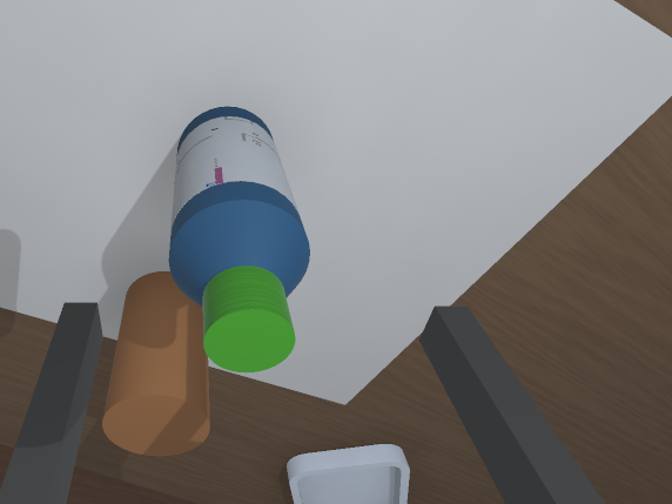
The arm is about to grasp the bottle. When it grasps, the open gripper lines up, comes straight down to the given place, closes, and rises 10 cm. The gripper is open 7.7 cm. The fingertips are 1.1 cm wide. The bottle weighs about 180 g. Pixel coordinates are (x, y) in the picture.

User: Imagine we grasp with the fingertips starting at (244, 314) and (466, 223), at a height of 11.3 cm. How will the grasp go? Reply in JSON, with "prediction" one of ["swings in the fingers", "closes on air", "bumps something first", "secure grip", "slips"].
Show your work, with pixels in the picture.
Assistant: Way in: a finger hits the bottle at (238, 371).
Answer: {"prediction": "bumps something first"}
